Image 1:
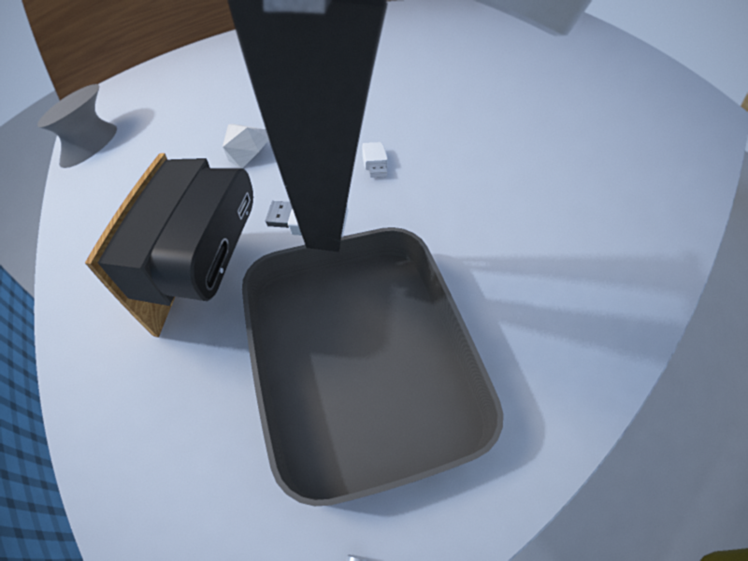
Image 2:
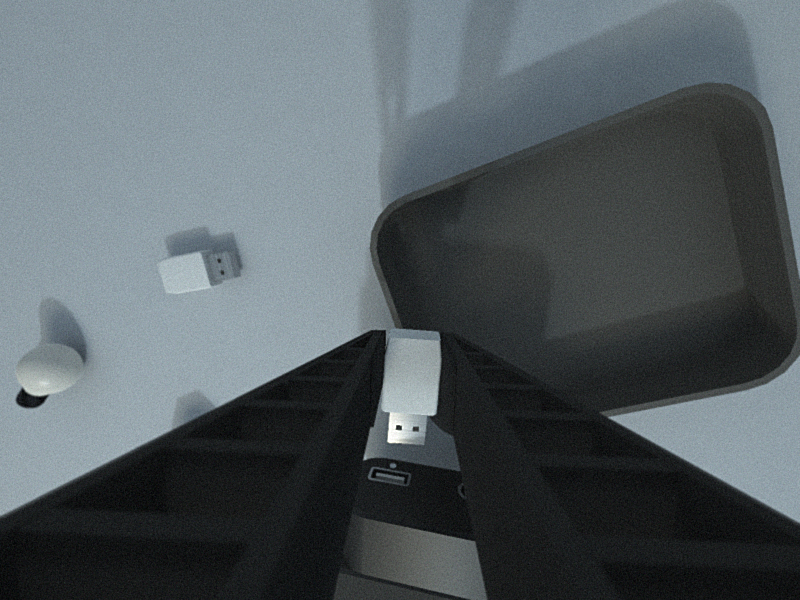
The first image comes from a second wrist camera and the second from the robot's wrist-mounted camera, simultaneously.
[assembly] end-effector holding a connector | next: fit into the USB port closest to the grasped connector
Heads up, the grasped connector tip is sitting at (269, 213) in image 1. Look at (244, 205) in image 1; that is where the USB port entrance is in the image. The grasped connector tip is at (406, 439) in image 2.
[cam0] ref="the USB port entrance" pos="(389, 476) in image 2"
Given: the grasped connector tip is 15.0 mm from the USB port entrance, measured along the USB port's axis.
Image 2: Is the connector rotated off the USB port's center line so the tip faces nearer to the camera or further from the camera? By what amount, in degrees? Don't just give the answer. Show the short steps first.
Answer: Tip at (406, 439)
30 mm back along its center line: (413, 353)
If it were straight, that would be at (412, 352)
The difference has a component of 0.6 px nearer to the camera
At about 1.26 px/mm, that's 0.6 / 1.26 = 0.5 mm
Its back end leans asin(0.5 / 30) = 1° that way, so its tip points further from the camera
Answer: further, 1°
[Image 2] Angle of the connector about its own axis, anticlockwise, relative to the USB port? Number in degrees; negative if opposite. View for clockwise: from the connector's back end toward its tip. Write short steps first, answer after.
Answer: Across its tip, its midline runs from (387, 438) to (424, 441)
Matched to the USB port, that would run from (387, 436) to (424, 443)
So it's rolled about 9° anticlockwise
Answer: 9
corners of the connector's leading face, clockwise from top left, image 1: (271, 200), (273, 206), (267, 226), (264, 221)
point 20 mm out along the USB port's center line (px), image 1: (282, 207)
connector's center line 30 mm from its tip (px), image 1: (331, 217)
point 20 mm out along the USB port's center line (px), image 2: (392, 423)
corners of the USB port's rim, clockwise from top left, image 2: (373, 468), (409, 474), (406, 484), (369, 477)
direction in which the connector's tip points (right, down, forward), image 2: [-0.07, 0.96, 0.26]
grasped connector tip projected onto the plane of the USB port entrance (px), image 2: (403, 479)
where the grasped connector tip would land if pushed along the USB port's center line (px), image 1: (240, 211)
